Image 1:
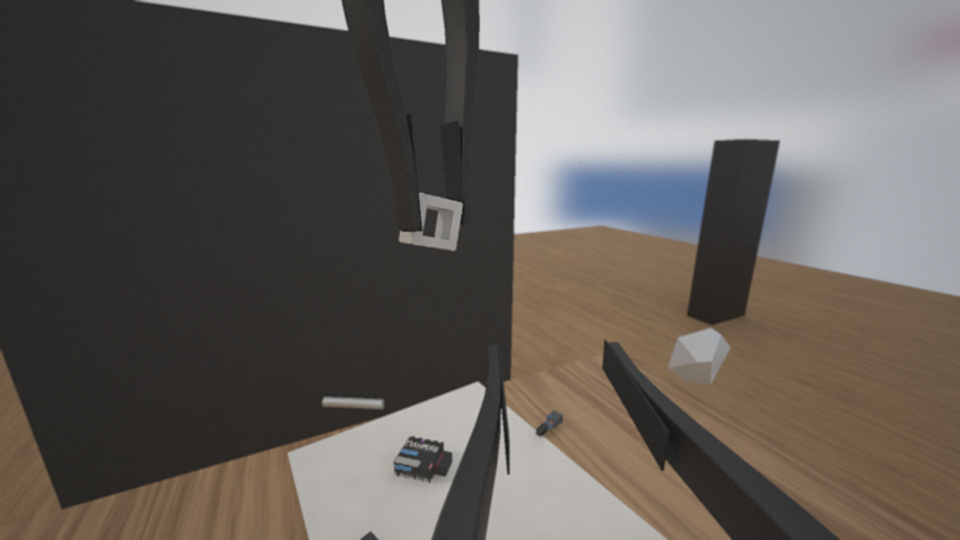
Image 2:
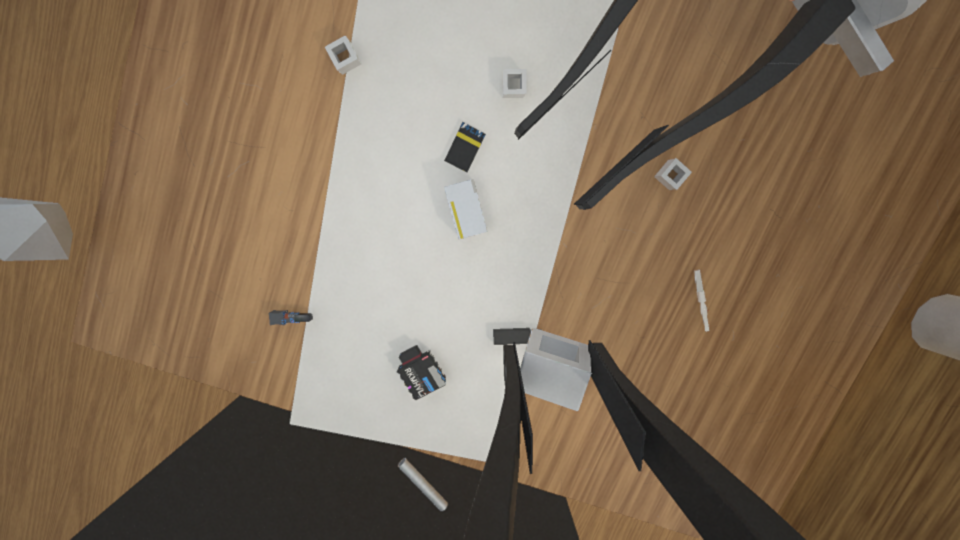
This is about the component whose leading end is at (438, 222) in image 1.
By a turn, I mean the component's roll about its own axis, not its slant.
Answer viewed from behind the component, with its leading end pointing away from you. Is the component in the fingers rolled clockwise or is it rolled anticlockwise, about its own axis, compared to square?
anticlockwise

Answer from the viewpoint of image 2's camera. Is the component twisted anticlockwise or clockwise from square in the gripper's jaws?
clockwise

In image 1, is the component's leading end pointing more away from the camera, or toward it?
toward

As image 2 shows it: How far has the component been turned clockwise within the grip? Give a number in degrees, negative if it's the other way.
15
